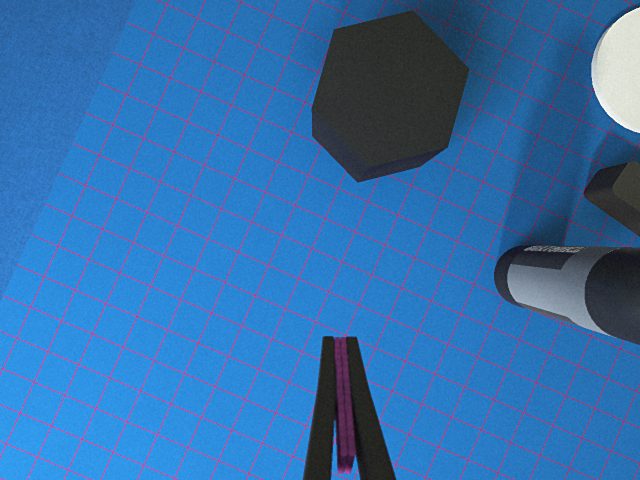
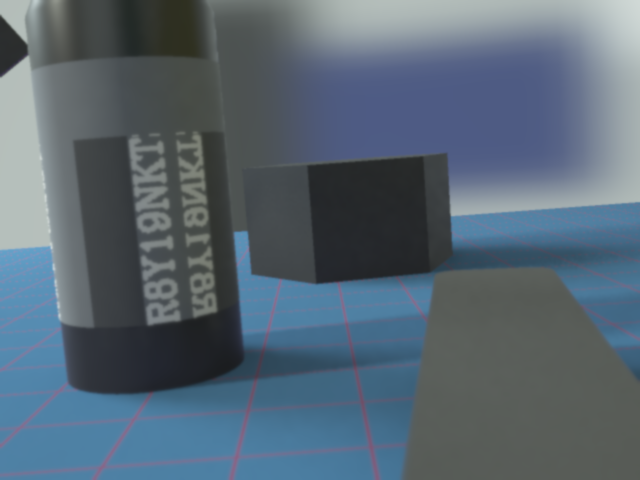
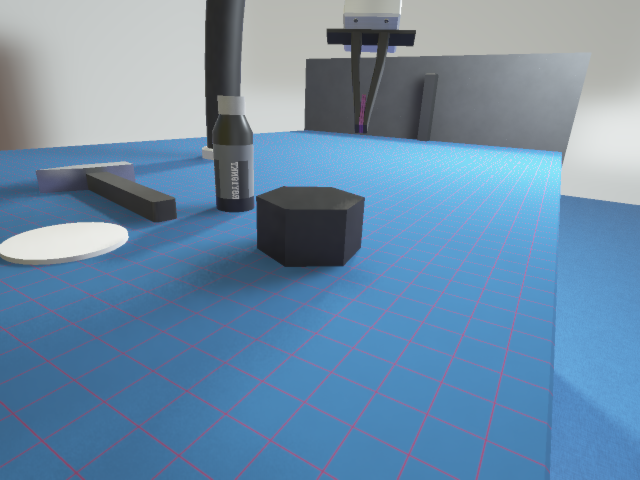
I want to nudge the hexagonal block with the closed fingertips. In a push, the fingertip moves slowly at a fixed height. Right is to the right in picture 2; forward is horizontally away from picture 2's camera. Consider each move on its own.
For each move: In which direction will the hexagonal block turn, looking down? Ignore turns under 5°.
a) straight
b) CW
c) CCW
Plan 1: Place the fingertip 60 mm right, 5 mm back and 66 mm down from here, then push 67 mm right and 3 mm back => c
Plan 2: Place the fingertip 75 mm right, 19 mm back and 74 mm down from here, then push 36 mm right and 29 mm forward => a
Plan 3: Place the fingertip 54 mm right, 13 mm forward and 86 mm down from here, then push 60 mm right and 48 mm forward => b
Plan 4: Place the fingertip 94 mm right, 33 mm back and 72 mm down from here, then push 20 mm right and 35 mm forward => a
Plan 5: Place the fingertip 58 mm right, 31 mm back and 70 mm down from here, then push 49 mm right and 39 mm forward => a
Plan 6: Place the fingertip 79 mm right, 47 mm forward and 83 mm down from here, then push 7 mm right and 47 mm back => c
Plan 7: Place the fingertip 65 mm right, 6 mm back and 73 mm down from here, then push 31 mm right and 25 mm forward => b
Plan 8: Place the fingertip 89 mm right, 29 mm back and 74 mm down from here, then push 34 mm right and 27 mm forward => c
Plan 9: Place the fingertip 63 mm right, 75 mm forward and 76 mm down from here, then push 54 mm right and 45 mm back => a
